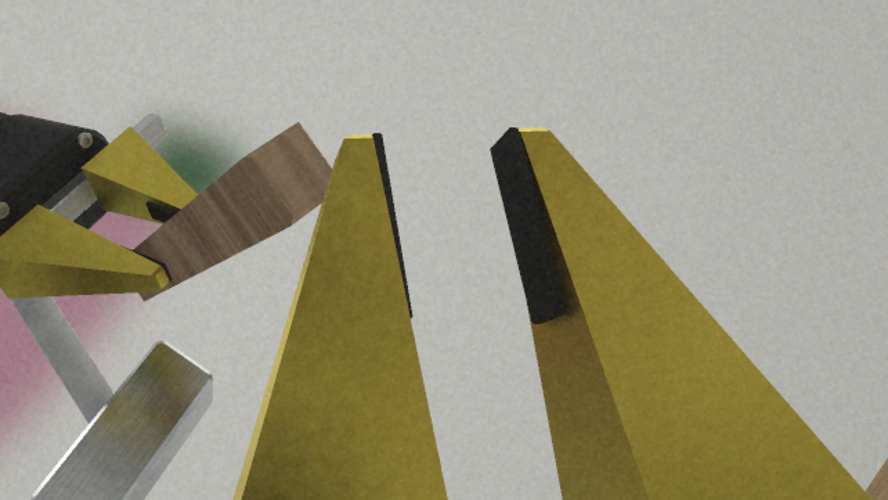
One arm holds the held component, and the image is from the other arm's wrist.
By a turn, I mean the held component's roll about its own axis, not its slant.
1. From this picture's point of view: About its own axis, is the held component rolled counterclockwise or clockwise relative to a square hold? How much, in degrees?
11 degrees clockwise

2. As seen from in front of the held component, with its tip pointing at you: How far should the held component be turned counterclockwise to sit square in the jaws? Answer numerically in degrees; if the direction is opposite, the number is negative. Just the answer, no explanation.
11

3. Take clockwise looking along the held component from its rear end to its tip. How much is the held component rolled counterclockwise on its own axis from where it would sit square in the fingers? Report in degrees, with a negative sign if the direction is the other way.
11

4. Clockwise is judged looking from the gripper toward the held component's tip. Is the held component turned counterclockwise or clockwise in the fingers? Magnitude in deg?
11 degrees counterclockwise

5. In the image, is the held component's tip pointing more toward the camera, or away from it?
toward
